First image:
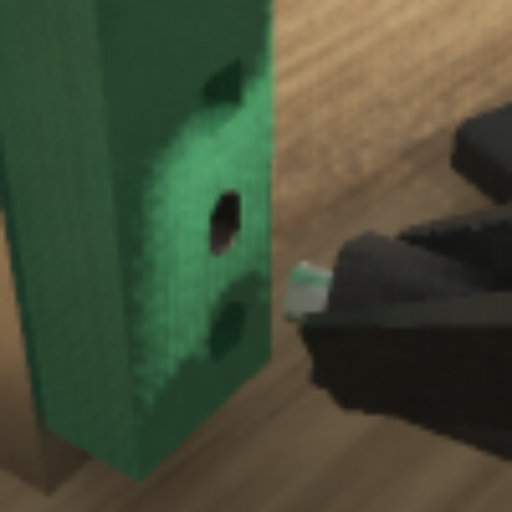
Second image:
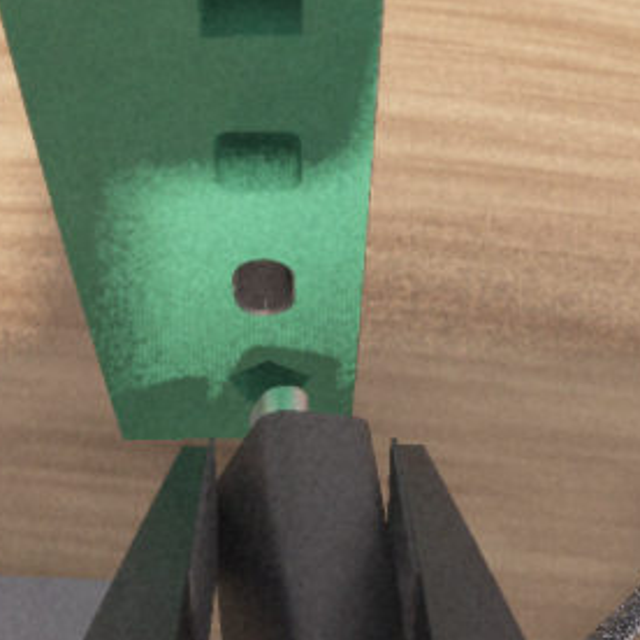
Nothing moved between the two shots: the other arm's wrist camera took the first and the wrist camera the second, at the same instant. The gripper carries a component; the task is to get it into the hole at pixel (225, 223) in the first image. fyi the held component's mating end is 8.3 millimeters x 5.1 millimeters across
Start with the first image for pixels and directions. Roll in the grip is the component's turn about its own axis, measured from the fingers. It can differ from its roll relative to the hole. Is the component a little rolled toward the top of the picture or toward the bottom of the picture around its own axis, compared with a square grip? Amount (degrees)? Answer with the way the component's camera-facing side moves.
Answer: 23° up
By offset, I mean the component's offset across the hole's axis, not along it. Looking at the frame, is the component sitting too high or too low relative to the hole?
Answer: Too low
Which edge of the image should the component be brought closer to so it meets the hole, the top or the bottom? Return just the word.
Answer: top
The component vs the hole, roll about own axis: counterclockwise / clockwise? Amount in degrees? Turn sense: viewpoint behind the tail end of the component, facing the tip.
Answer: 23° clockwise
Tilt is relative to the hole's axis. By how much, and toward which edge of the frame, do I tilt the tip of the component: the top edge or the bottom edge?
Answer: 5° toward the top edge
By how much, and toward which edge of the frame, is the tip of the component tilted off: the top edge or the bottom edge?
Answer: 5° toward the bottom edge
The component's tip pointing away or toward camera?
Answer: toward
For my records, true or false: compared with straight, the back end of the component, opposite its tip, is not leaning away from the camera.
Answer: False
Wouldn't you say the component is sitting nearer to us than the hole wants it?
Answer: No
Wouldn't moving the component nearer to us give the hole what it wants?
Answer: Yes
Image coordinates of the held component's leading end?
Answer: (294, 291)
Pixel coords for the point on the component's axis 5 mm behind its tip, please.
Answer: (328, 303)
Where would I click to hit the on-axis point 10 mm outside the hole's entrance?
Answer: (288, 252)
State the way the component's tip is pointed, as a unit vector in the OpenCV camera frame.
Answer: [-0.88, -0.34, 0.33]
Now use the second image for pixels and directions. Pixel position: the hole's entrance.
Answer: (264, 288)
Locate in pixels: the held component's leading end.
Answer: (277, 406)
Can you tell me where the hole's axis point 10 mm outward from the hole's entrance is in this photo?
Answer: (262, 367)
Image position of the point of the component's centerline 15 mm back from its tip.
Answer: (294, 535)
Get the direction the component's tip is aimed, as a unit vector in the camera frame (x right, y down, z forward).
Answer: [-0.13, -0.87, 0.47]
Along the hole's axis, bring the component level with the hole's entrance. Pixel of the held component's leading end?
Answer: (278, 328)
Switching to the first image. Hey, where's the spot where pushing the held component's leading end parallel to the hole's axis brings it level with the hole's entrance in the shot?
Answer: (232, 261)
